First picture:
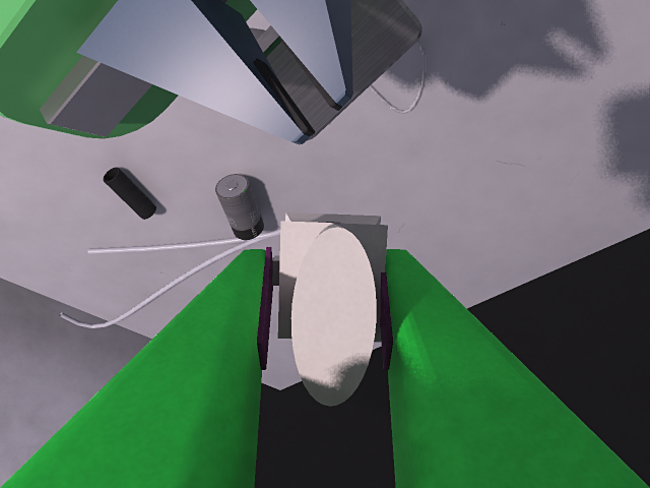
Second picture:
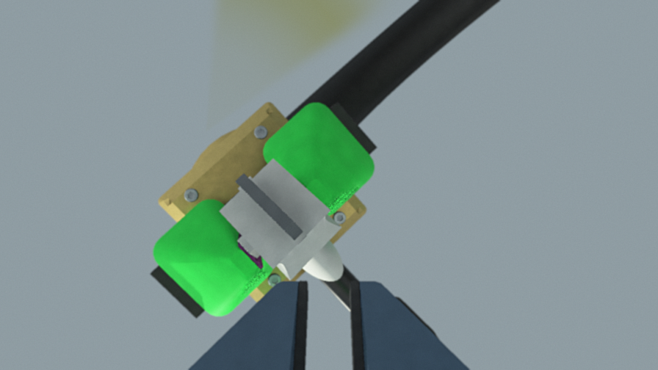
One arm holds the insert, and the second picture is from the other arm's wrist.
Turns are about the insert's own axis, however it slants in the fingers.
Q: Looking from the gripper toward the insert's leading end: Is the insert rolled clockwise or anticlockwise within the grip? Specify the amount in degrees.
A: Clockwise, 2.2°
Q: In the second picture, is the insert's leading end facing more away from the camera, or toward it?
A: Toward
